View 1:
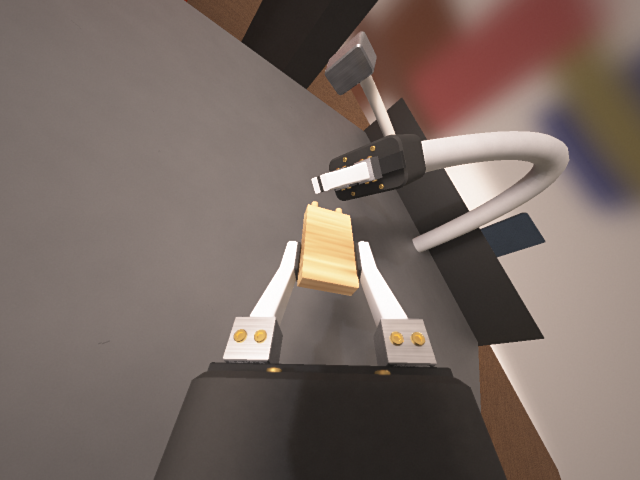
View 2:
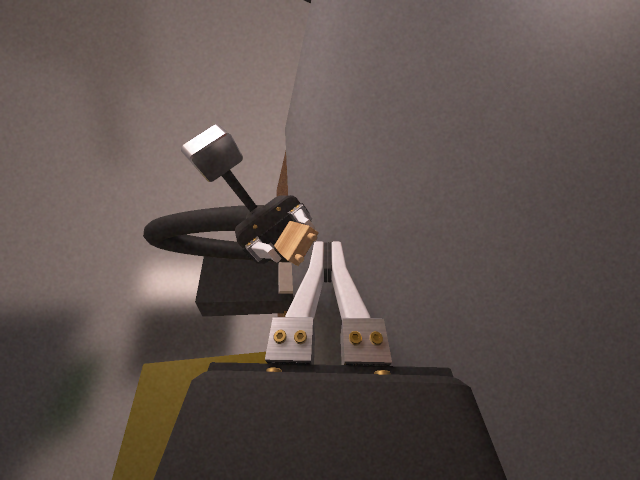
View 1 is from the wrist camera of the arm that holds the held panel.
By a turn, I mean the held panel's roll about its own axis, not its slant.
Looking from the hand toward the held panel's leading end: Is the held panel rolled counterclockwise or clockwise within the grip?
clockwise
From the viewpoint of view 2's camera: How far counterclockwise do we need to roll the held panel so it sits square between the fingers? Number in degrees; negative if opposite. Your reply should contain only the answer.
-20
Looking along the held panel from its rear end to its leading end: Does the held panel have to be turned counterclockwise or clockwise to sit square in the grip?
counterclockwise
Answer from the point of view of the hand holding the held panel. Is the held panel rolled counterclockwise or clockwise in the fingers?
clockwise
